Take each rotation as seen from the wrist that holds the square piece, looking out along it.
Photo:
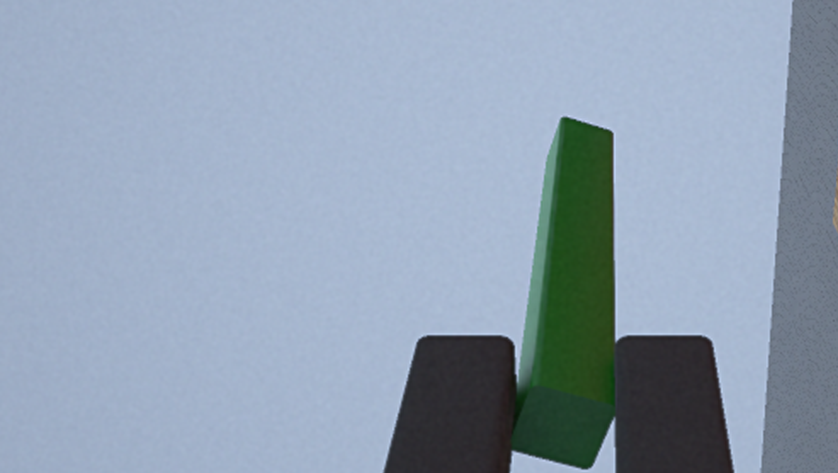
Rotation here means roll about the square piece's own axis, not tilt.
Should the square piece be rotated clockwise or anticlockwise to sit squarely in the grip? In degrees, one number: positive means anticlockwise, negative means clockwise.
18
